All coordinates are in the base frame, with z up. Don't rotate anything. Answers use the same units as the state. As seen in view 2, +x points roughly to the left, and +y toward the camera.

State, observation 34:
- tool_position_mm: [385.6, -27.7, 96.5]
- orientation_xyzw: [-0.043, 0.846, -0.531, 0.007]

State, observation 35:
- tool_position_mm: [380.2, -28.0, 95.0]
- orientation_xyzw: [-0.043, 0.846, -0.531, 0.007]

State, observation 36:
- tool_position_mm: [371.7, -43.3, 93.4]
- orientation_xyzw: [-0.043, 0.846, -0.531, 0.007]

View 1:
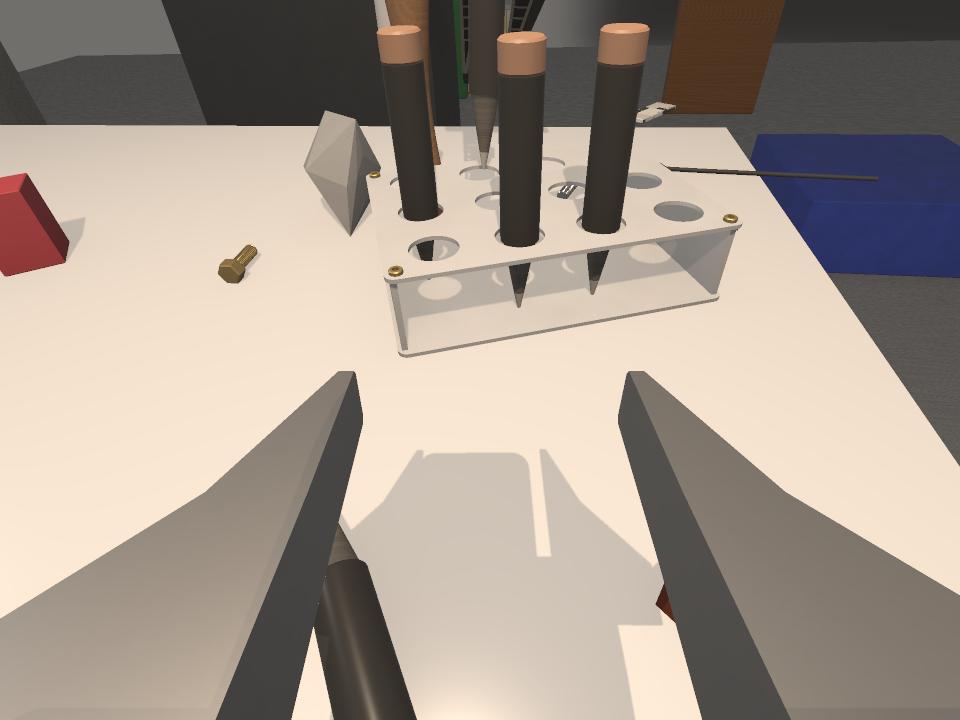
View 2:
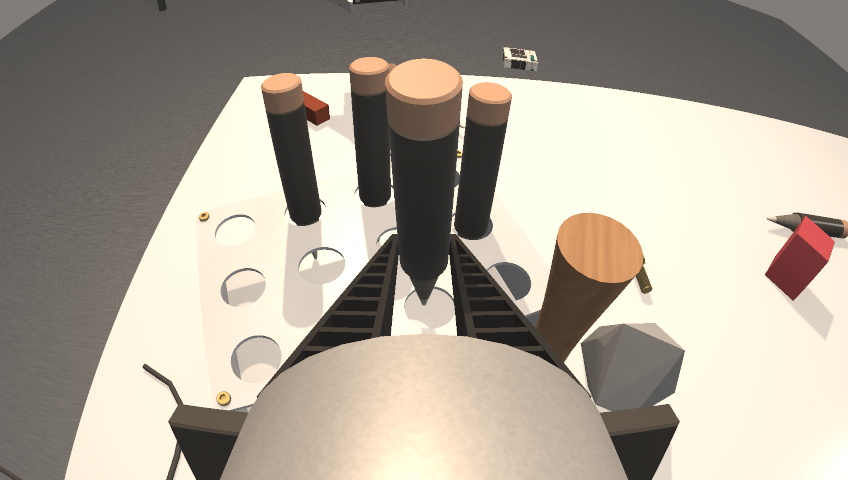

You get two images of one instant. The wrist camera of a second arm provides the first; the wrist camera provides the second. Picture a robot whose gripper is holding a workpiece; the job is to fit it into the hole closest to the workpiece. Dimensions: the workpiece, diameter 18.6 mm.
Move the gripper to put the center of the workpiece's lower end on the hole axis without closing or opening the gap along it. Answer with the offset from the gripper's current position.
[-2.8, -0.2, 0.0]
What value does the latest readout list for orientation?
[-0.043, 0.846, -0.531, 0.007]
